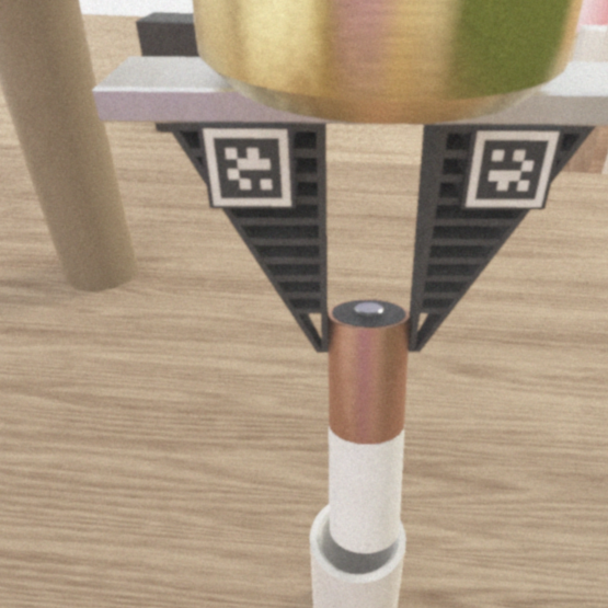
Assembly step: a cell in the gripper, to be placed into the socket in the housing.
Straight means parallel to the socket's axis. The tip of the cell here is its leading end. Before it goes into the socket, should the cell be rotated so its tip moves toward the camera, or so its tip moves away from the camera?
It should be rotated so its tip moves away from the camera.
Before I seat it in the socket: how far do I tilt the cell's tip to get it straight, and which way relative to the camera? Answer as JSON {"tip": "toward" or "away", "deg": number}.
{"tip": "away", "deg": 15}
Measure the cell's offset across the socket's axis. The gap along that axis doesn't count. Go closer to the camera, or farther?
Farther.
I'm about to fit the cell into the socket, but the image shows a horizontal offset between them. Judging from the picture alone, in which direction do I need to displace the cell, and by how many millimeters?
Left, 1.8 mm.
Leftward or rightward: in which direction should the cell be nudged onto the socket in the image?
Leftward
